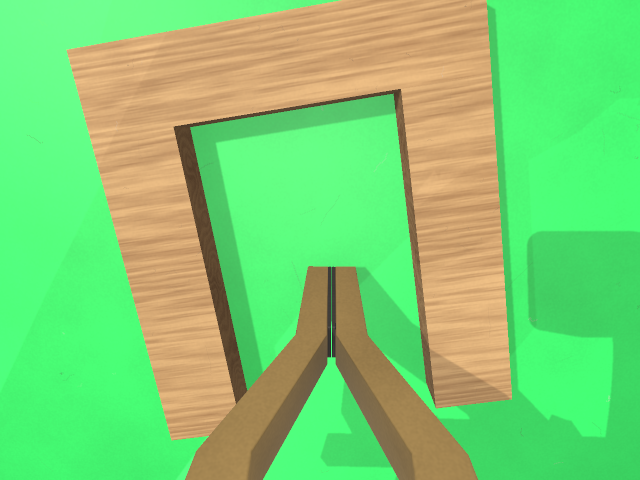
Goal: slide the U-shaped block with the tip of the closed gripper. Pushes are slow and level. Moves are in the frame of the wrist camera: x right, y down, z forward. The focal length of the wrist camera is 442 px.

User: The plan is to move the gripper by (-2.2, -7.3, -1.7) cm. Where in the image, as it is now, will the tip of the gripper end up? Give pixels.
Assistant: (253, 24)

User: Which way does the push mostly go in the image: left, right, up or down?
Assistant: up

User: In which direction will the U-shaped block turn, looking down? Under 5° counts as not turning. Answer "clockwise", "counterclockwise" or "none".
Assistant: none

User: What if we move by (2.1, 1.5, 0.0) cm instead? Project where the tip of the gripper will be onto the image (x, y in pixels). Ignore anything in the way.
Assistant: (397, 327)

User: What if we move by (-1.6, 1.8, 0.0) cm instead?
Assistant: (279, 336)

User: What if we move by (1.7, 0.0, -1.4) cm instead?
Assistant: (392, 286)

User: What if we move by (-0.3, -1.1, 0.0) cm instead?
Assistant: (322, 247)

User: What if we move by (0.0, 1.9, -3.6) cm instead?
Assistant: (335, 374)
